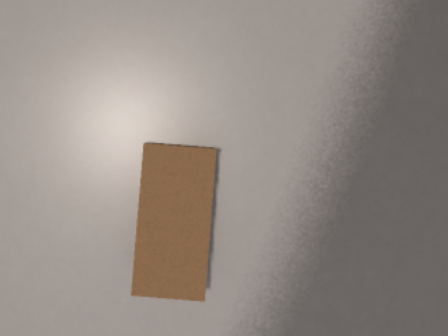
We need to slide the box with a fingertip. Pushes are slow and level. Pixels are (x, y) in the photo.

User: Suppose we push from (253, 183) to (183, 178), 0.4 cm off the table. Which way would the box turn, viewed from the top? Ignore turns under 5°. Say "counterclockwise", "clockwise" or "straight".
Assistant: counterclockwise
